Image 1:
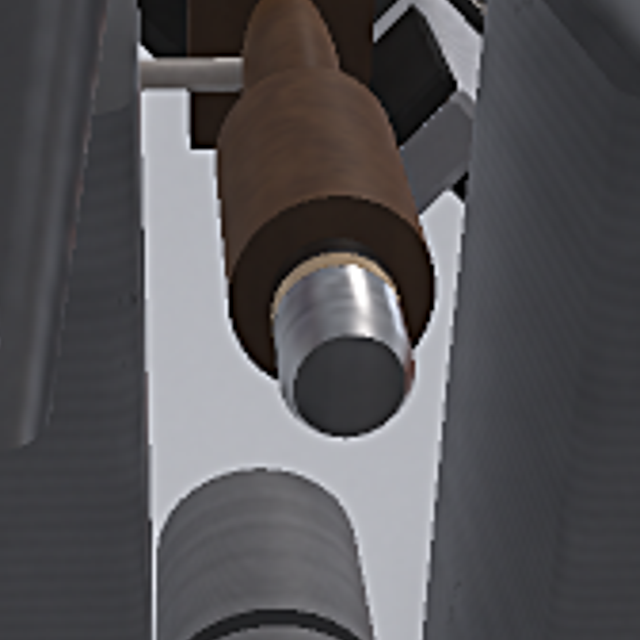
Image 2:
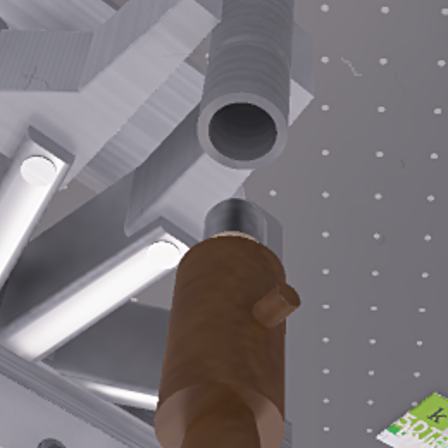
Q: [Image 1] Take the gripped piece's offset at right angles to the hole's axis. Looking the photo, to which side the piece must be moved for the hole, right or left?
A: Left

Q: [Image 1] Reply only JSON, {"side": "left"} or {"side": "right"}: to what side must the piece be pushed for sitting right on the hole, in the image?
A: {"side": "left"}

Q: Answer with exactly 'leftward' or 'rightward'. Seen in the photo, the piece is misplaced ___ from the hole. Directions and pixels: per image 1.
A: rightward

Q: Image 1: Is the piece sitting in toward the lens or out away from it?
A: in

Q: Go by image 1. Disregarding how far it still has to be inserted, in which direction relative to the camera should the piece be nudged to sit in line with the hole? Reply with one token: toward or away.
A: away
